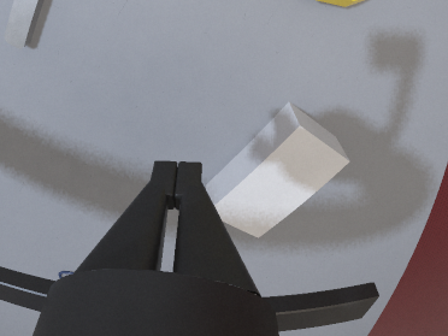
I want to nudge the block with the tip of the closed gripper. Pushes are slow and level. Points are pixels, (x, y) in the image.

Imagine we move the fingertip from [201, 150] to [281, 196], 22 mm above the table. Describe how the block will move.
It slides, and turns counterclockwise by about 35° (seen from above).
